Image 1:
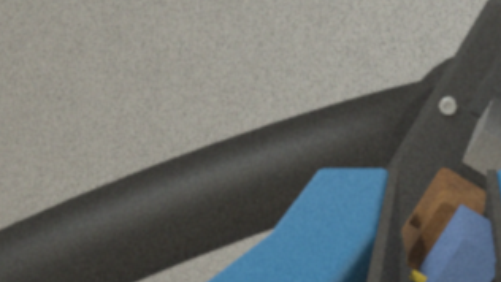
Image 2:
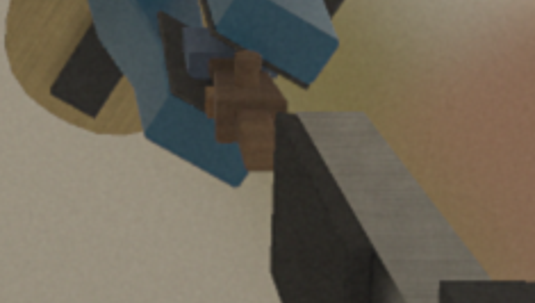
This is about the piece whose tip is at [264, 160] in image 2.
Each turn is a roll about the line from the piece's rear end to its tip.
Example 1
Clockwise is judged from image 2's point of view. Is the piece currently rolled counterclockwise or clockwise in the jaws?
counterclockwise
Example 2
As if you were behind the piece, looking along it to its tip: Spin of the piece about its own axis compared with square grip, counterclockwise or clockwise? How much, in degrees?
clockwise, 32°
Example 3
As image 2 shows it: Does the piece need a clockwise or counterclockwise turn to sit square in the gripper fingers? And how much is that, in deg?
clockwise, 32°
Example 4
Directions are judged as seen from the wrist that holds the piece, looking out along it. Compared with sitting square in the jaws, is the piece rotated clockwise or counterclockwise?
clockwise
